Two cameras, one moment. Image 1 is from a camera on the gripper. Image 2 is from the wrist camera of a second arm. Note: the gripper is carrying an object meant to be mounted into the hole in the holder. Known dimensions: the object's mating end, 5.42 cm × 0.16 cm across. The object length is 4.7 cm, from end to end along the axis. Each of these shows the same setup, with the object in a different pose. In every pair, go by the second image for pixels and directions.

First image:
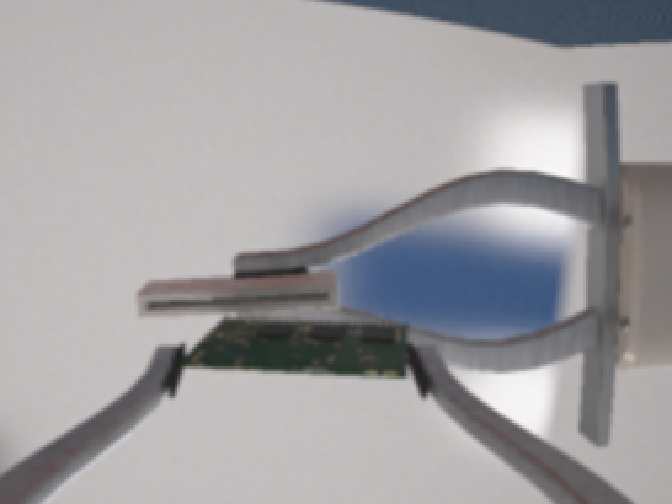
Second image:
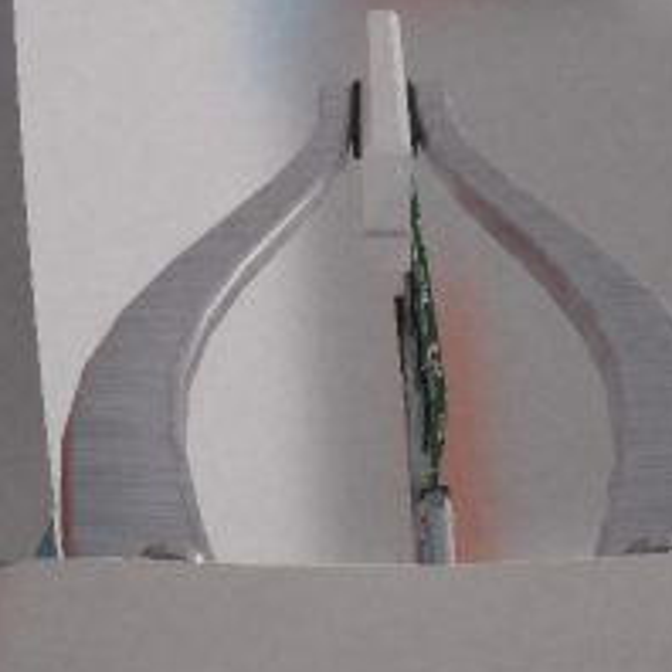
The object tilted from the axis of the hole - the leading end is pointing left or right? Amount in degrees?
0°
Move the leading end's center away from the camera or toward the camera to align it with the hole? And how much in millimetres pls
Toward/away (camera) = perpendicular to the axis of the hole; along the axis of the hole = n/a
away, 22.3 mm
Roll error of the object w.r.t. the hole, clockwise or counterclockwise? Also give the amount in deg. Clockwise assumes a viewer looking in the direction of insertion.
clockwise, 3°
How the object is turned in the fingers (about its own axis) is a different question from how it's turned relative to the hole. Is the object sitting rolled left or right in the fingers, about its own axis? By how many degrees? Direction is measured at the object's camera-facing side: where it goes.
0°
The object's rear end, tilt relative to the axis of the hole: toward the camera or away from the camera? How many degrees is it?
away, 9°
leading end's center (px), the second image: (423, 268)
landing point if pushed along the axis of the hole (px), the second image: (424, 247)

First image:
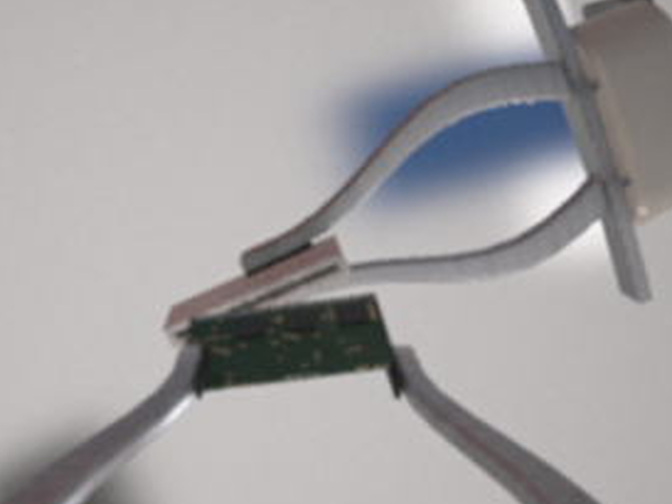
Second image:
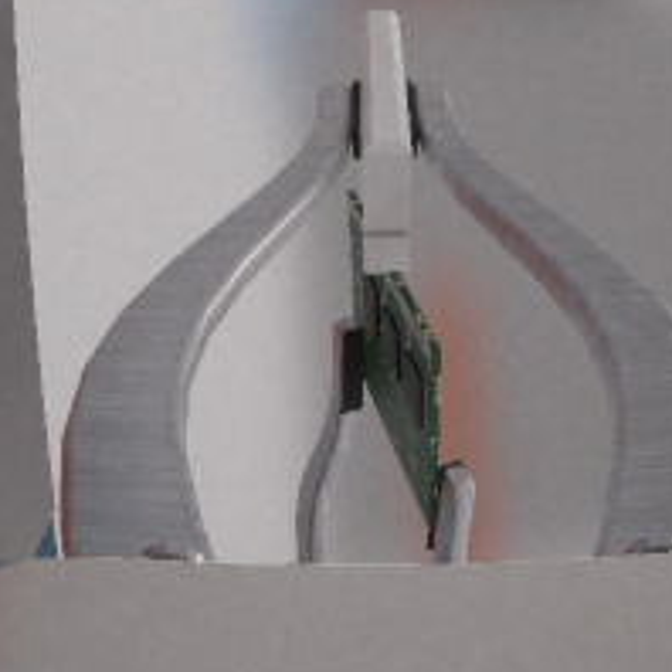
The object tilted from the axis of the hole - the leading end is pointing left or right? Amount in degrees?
left, 2°
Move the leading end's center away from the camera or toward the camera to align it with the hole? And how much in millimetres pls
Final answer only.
away, 8.4 mm
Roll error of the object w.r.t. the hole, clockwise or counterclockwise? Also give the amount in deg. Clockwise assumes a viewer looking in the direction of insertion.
clockwise, 16°
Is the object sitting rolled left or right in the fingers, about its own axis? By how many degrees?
left, 8°
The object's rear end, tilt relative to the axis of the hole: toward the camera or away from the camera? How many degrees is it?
away, 1°
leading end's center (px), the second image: (388, 260)
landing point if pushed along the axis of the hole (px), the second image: (389, 205)

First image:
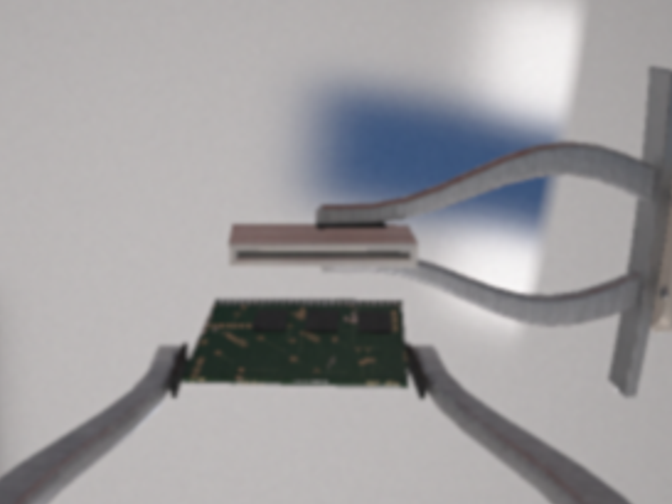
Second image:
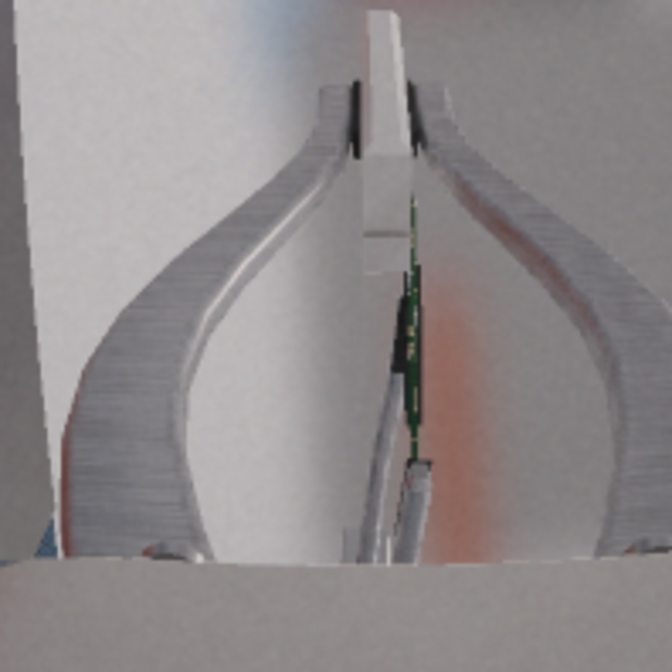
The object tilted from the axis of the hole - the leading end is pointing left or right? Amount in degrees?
left, 3°
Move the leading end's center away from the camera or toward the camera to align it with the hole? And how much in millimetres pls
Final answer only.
toward, 6.0 mm
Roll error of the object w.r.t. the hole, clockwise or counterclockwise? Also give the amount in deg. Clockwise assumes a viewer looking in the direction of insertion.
counterclockwise, 2°
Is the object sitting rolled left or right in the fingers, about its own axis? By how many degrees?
left, 2°
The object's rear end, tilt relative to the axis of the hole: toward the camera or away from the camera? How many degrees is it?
away, 6°
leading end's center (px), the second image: (411, 269)
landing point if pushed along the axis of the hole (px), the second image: (414, 167)

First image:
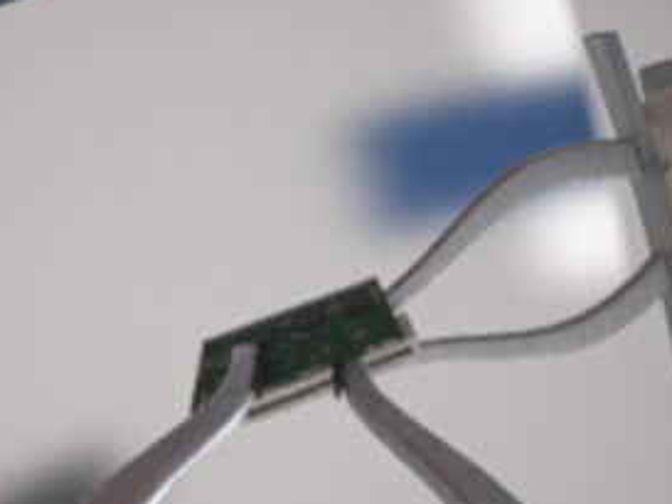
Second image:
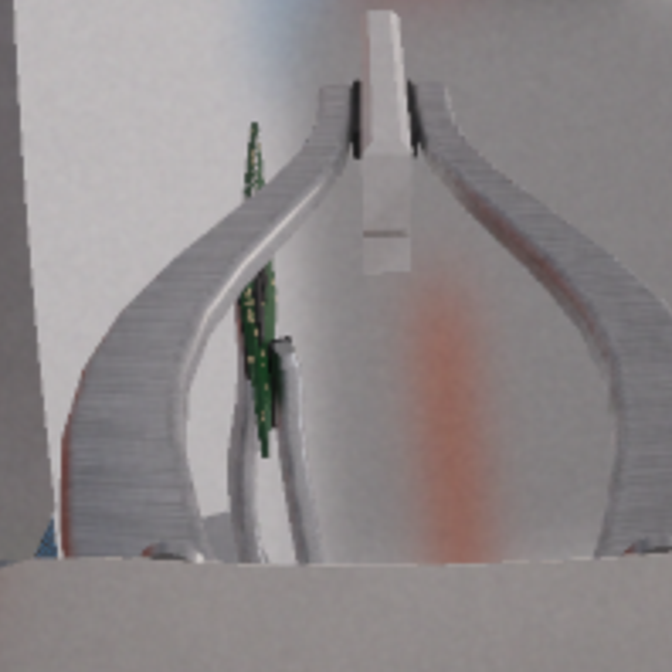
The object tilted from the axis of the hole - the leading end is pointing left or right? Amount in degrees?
left, 2°
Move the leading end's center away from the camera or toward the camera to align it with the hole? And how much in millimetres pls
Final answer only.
toward, 3.0 mm
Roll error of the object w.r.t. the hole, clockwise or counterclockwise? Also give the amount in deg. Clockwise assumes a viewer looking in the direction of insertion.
clockwise, 2°
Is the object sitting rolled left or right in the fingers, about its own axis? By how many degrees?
left, 21°
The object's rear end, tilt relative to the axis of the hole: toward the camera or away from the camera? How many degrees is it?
toward, 1°
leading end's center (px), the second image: (248, 182)
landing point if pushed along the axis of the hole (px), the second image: (247, 179)
